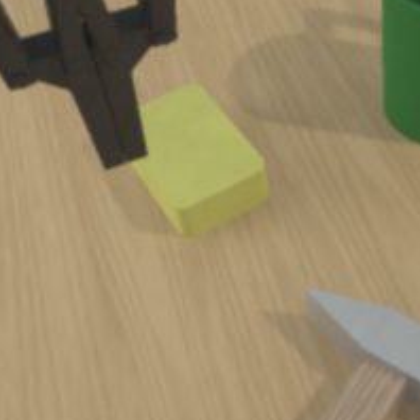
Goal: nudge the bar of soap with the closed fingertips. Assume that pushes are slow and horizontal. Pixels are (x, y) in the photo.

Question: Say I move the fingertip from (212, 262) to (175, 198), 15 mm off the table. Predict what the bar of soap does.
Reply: It slides, and turns clockwise by about 10° (seen from above).
